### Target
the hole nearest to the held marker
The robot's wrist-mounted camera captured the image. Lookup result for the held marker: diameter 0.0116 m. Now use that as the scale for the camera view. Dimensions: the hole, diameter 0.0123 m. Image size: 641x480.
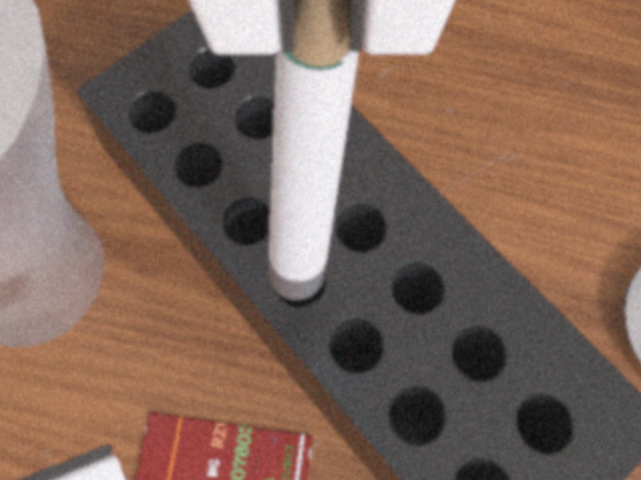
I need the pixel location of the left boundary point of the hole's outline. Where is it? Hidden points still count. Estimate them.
(273, 282)

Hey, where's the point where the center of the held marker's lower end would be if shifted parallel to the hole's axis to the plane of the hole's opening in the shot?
(298, 301)

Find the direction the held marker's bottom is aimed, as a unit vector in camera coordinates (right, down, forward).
[-0.06, 0.62, 0.78]

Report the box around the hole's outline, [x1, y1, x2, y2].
[273, 254, 325, 306]

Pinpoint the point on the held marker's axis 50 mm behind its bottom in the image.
(307, 157)

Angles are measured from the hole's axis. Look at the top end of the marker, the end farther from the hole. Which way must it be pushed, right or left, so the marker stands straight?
Left

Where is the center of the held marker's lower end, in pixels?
(295, 274)

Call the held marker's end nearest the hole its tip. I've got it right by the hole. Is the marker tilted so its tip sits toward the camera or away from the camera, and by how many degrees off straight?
Tip toward the camera, 6°

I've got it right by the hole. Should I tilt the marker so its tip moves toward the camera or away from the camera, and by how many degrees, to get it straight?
Tip away from the camera, 6°

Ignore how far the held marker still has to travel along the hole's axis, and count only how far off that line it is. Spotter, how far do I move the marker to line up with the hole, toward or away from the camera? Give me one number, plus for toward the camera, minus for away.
-4.8 mm

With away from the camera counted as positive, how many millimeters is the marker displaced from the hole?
-4.8 mm

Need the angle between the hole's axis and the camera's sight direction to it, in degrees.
16 deg

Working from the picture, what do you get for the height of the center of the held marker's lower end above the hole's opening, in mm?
21.3 mm

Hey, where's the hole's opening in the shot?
(299, 280)

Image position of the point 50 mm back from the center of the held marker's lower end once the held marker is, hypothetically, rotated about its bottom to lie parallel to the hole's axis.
(288, 186)
